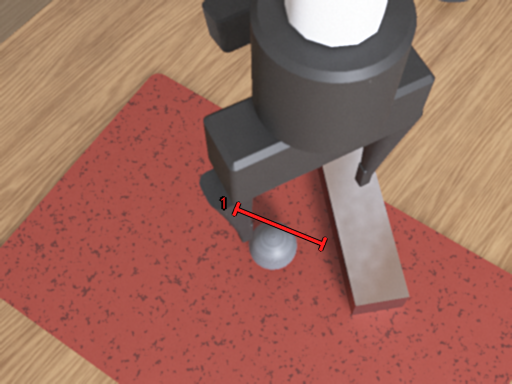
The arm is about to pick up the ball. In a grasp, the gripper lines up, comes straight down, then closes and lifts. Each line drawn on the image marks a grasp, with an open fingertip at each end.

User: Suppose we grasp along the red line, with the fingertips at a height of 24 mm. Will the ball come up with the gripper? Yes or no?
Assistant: No
